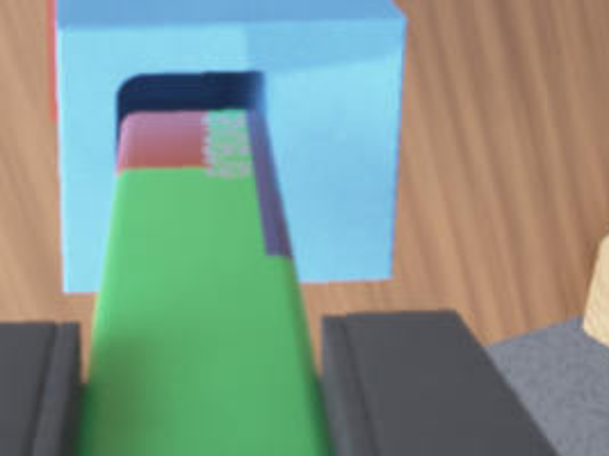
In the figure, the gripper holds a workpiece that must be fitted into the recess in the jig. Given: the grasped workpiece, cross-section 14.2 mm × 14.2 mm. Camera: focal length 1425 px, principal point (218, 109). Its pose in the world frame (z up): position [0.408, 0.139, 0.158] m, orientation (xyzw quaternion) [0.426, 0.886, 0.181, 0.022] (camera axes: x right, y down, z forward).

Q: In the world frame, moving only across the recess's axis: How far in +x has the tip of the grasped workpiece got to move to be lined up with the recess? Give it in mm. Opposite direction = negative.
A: 0.2
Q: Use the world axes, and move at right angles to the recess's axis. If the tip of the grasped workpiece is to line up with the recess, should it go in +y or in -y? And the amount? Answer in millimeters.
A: 1.8 mm +y
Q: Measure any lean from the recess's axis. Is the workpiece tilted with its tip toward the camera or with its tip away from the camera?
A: It's tilted 5° with its tip away from the camera.
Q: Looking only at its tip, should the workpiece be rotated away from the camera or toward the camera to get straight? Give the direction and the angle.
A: Toward the camera, 5°
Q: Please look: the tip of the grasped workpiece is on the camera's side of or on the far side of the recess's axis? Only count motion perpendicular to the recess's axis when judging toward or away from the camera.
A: Camera's side
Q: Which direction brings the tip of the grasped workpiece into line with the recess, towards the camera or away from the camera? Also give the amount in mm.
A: 1.6 mm away
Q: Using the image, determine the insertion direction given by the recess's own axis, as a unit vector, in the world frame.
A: [0.00, 0.00, -1.00]
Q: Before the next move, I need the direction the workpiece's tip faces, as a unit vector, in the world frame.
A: [-0.01, 0.12, -0.99]
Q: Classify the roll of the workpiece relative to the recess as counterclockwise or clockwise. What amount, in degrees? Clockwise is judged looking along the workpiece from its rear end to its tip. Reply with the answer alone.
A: 1 deg counterclockwise
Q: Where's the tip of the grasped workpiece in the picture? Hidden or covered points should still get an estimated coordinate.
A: (197, 181)
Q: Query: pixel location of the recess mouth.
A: (197, 149)
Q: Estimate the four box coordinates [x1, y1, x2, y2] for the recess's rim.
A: [114, 69, 281, 227]
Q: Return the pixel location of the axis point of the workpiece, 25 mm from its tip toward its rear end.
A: (199, 281)
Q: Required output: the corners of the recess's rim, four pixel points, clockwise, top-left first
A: (114, 73), (281, 69), (277, 221), (116, 227)
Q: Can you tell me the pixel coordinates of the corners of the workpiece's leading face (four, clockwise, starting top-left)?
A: (121, 113), (269, 109), (270, 247), (127, 251)
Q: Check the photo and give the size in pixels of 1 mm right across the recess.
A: 9.4
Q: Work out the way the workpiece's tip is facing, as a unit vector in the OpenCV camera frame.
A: [-0.02, -0.28, 0.96]
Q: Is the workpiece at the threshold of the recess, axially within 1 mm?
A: No
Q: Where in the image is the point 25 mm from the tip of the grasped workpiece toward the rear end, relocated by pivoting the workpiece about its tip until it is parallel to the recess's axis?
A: (228, 300)
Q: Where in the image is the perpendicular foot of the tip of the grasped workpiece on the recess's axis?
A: (210, 193)
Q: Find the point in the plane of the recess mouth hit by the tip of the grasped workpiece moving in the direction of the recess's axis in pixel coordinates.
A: (185, 138)
